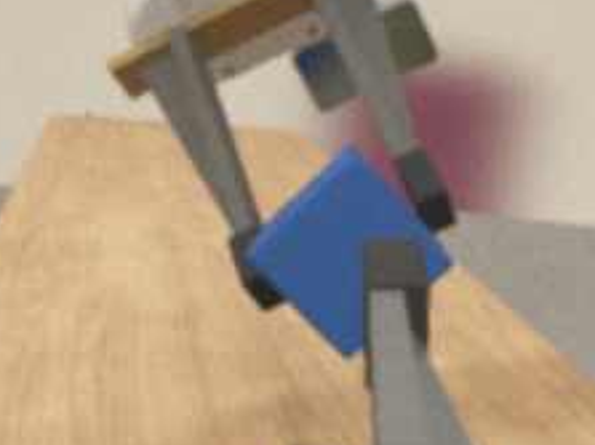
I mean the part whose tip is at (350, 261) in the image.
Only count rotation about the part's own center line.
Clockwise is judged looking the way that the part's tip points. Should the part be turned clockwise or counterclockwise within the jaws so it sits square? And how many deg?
17.7° counterclockwise

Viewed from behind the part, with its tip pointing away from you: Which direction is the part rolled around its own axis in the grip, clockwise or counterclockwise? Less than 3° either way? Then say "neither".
Clockwise
